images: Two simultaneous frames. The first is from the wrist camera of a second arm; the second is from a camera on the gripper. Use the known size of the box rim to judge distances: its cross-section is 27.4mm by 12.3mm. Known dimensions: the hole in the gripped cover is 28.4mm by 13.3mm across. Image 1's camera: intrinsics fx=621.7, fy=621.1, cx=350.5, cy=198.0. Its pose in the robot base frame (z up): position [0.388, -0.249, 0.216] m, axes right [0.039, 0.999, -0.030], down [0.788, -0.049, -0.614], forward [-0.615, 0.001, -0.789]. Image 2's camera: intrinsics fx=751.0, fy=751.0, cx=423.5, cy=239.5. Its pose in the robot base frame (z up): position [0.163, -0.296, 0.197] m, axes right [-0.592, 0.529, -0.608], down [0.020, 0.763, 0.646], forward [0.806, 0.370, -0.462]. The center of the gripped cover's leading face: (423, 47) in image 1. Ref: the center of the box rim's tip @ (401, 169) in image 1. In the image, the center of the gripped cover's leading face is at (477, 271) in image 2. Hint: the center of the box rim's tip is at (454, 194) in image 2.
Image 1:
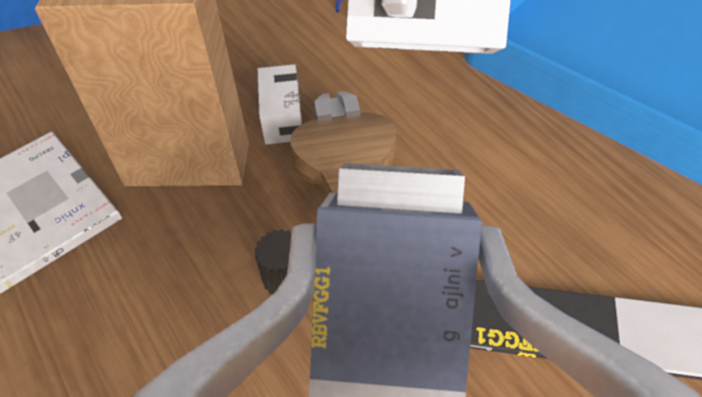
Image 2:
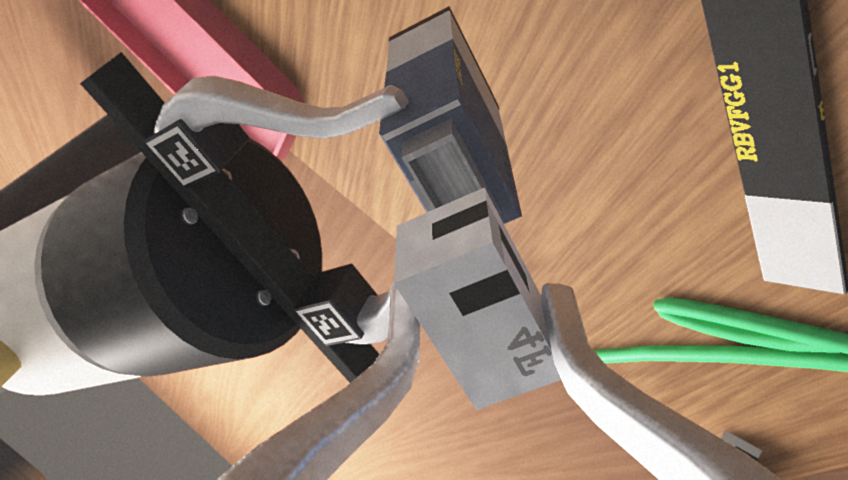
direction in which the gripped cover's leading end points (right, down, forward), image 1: [-0.05, 0.98, 0.17]
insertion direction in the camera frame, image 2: [0.00, -0.54, 0.84]
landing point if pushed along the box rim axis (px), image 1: (415, 169)
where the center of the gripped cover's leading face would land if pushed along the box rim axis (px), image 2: (469, 201)
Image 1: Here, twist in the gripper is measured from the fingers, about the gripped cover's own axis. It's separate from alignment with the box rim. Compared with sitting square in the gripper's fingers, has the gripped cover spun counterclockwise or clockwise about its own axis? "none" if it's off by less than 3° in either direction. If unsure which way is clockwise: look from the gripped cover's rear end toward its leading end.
counterclockwise
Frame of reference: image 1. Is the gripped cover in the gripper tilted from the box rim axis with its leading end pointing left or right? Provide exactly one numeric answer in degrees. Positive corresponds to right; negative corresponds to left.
0
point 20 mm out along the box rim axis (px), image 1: (407, 80)
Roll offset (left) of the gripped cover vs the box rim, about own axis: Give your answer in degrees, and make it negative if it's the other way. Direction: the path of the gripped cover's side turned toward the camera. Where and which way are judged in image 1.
1
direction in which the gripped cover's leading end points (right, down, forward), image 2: [0.00, -0.54, 0.84]
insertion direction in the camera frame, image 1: [-0.05, 0.98, 0.17]
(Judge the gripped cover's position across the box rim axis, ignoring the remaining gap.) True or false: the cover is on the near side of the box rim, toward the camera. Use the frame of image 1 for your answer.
False
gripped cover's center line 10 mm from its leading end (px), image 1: (427, 1)
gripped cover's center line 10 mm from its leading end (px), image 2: (480, 302)
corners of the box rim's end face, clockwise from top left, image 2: (401, 157), (452, 133), (504, 229), (456, 249)
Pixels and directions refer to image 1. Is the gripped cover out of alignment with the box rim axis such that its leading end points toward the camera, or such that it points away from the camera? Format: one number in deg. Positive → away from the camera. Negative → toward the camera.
0
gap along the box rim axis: 0.028 m
